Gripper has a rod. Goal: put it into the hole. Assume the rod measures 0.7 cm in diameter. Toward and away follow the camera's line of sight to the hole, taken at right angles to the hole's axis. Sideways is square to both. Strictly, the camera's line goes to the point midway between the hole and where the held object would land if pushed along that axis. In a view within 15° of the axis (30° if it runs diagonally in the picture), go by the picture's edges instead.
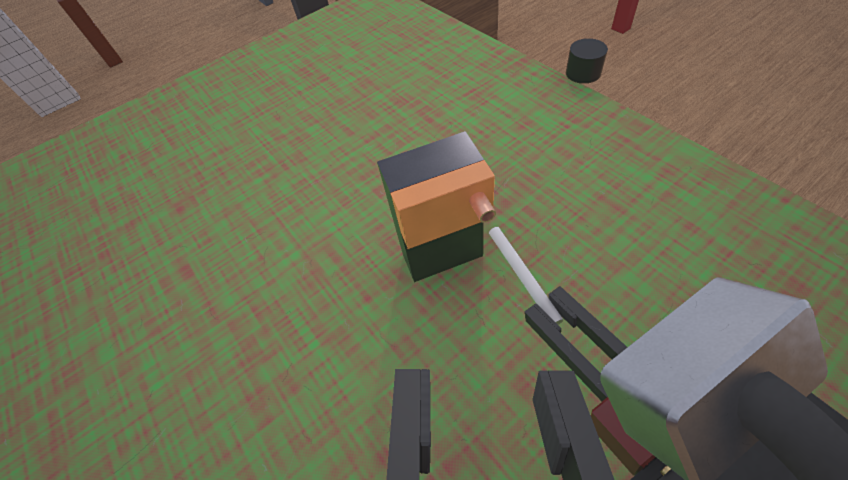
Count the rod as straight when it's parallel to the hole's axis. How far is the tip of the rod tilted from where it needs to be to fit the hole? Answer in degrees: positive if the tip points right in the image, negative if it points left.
-3°

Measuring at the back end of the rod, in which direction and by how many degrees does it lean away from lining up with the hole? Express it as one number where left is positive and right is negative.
-3°

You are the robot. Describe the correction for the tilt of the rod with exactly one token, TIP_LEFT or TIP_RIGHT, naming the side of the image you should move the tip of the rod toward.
TIP_RIGHT

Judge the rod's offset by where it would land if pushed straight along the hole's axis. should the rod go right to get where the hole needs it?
yes
